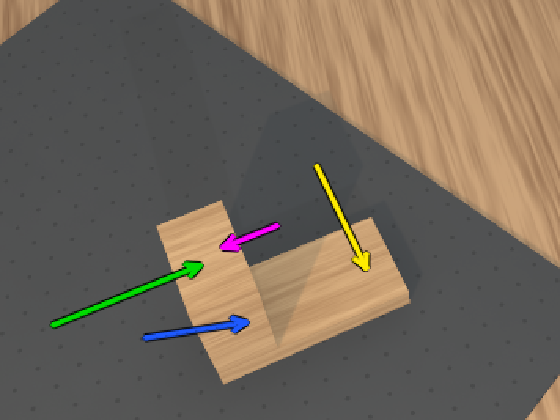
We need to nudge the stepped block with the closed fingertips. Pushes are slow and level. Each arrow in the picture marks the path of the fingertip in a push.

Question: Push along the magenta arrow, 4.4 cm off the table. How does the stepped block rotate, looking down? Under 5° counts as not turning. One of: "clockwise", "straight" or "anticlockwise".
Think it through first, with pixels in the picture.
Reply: The push goes from (277, 225) to (223, 247).
In the picture, it goes mostly left.
The center of mass is at (253, 293). Projected to the push's height, it's at (246, 275).
The push's line passes above the center of mass.
Pushing left, above the center of mass, turns it counterclockwise.
Answer: anticlockwise
